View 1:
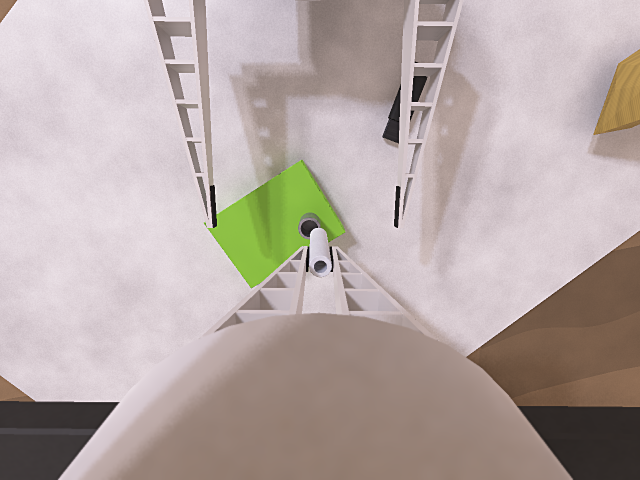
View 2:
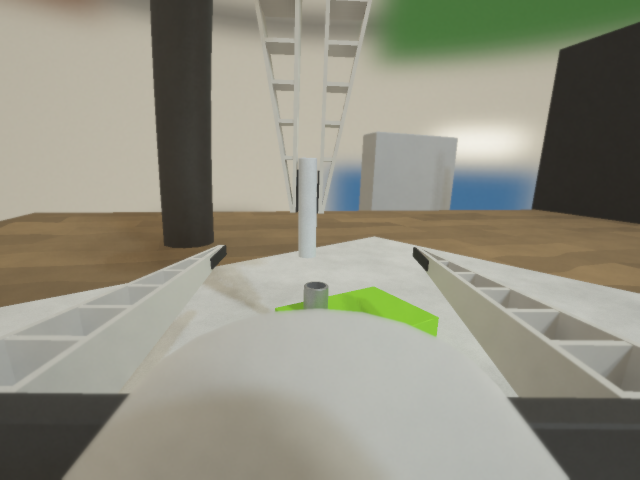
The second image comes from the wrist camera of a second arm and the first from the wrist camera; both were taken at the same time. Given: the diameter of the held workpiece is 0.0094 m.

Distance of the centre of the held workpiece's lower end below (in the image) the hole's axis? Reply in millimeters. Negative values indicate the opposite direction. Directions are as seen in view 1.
0.3

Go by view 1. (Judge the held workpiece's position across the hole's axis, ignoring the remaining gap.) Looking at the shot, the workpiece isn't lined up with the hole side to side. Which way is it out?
Right
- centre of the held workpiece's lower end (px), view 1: (318, 235)
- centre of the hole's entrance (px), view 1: (309, 228)
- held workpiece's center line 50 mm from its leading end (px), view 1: (320, 266)
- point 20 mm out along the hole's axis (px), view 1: (308, 237)
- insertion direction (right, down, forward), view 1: [0.00, -0.26, 0.97]
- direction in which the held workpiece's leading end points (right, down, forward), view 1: [-0.02, -0.26, 0.97]
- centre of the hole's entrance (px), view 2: (316, 285)
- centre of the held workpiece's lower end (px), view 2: (307, 255)
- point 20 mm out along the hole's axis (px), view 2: (317, 250)
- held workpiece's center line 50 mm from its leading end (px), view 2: (307, 160)
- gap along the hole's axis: 16.5 mm
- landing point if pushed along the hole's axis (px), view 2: (306, 284)
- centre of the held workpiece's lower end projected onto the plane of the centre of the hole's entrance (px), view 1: (318, 229)
